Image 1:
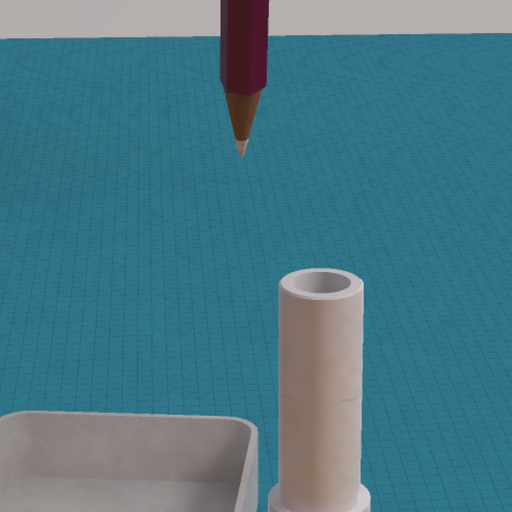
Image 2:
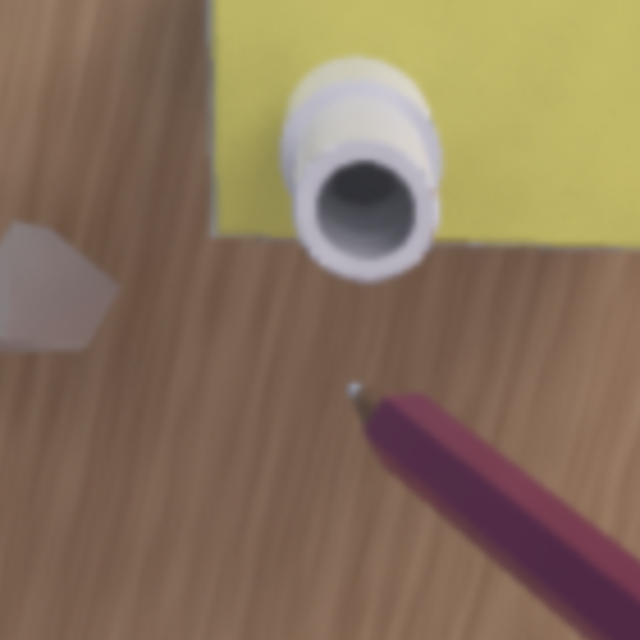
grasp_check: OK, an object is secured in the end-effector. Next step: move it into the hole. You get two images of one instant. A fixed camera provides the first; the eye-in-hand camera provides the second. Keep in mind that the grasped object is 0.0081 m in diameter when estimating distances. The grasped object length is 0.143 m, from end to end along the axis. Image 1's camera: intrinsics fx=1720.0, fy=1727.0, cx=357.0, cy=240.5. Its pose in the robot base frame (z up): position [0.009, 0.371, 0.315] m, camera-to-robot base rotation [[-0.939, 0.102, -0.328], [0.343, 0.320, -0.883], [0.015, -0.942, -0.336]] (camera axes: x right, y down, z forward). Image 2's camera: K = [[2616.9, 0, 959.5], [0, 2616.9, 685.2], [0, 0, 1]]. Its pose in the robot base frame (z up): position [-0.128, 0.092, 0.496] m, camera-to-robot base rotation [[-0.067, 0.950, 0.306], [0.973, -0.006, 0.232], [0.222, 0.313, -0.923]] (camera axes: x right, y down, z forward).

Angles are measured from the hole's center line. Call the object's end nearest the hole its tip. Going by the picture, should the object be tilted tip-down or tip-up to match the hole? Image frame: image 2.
tip-down
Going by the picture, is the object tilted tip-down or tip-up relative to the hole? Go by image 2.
tip-up
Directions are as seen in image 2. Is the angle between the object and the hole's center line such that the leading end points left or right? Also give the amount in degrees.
left, 18°
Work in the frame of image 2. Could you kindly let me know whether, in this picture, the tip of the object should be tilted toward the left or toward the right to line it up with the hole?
The tip should be tilted toward the right.
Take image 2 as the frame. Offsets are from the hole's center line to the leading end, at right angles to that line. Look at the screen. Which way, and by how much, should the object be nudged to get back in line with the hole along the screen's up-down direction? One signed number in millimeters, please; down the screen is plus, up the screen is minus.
-14.2 mm
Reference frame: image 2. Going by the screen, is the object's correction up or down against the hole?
The correction is up on the screen.
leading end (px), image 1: [241, 154]
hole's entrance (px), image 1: [321, 282]
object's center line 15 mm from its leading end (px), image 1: [243, 82]
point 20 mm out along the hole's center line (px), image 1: [322, 176]
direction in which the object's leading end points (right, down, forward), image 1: [-0.06, 0.78, 0.62]
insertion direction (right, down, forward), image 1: [-0.02, 0.94, 0.34]
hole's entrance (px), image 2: [366, 210]
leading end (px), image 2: [351, 388]
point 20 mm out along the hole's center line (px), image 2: [368, 239]
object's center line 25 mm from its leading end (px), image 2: [440, 459]
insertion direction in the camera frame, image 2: [-0.22, -0.31, 0.92]
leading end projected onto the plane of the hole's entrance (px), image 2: [349, 341]
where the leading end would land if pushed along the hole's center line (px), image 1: [242, 287]
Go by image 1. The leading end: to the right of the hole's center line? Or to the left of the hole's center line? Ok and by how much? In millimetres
left, 14.2 mm
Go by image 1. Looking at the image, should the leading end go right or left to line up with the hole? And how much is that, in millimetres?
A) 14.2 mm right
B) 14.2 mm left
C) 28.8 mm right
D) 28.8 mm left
A
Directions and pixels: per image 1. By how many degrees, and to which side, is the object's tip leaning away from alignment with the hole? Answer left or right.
2 degrees, left
